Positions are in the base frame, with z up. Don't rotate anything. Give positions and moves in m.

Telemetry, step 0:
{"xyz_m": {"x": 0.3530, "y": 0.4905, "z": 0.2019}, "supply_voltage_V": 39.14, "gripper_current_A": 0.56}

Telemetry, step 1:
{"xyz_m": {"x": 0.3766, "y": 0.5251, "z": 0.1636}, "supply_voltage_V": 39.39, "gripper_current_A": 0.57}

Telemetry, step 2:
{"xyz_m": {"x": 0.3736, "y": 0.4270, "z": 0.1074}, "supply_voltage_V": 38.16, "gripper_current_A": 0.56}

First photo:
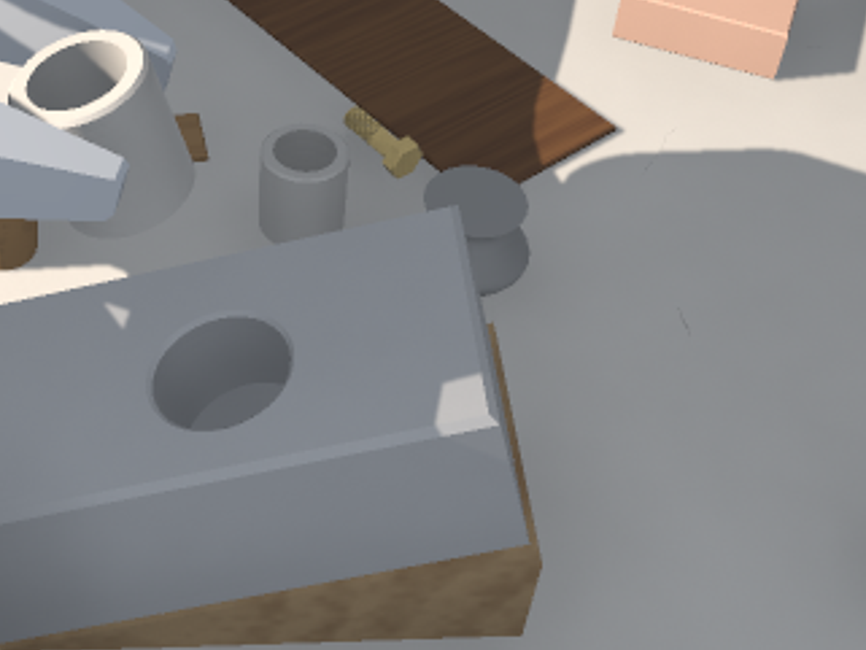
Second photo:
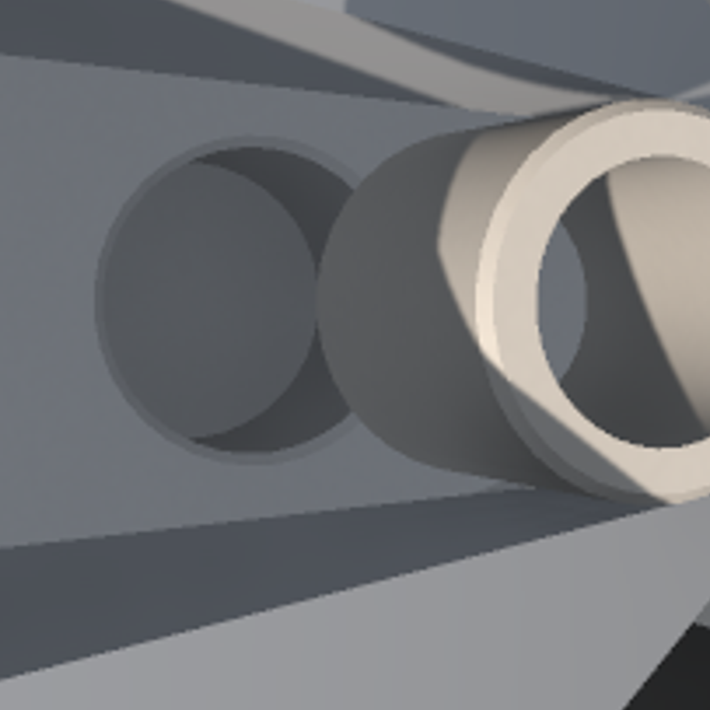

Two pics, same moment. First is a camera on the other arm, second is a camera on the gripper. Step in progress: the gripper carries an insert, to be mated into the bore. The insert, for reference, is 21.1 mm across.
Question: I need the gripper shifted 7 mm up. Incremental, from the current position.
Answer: {"x": 0.0000, "y": 0.0000, "z": 0.0070}
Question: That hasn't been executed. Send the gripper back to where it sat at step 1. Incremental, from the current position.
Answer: {"x": 0.0030, "y": 0.0981, "z": 0.0562}
